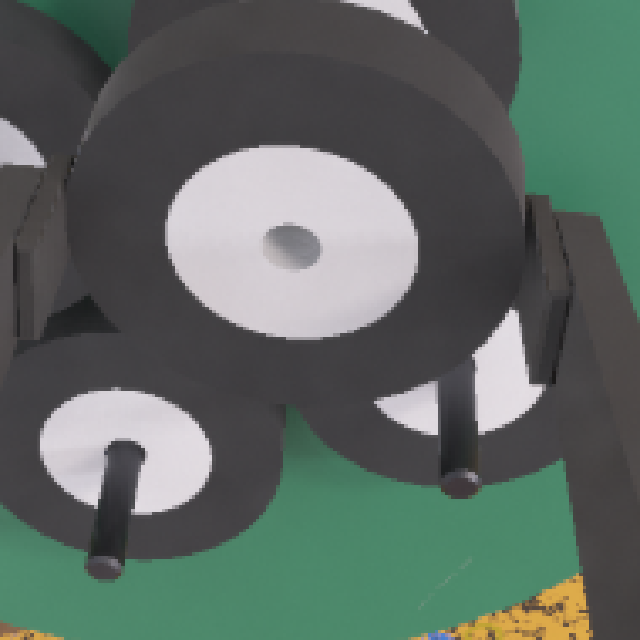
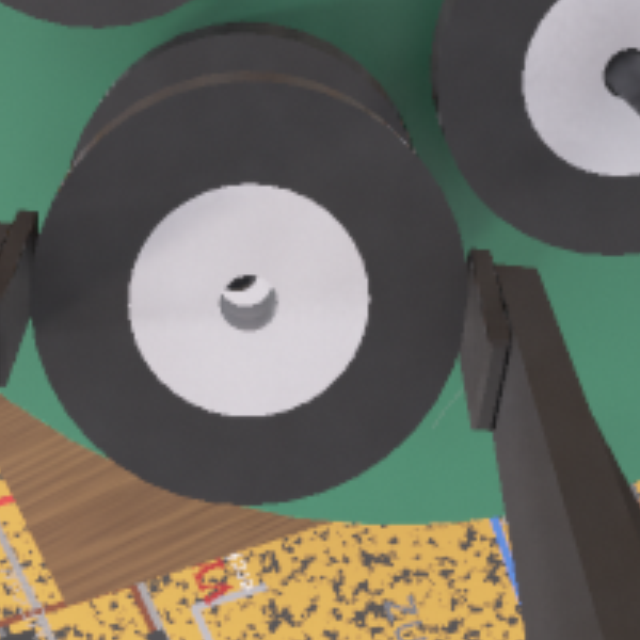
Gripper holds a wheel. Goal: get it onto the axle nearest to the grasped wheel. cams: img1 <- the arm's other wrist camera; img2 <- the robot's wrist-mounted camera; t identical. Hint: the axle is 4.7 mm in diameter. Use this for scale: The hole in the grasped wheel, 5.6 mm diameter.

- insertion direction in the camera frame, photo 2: [0.07, -0.39, 0.92]
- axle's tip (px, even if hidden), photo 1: [314, 171]

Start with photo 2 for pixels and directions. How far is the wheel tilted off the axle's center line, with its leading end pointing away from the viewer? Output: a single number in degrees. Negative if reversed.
5

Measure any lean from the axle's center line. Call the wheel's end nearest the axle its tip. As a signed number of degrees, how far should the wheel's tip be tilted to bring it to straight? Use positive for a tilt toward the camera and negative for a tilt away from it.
+5°

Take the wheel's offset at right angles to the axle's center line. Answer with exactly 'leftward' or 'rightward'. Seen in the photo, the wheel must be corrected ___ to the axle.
leftward

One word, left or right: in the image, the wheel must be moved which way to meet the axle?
left
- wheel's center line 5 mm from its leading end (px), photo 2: [247, 291]
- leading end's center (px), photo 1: [302, 183]
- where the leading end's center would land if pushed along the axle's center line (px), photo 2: [246, 272]

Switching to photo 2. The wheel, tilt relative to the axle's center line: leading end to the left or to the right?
left
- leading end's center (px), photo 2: [245, 279]
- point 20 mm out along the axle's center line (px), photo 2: [226, 341]
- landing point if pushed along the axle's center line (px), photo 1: [303, 170]
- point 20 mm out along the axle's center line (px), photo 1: [305, 299]
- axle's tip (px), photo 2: [235, 272]
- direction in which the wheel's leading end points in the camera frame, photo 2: [0.00, -0.31, 0.95]
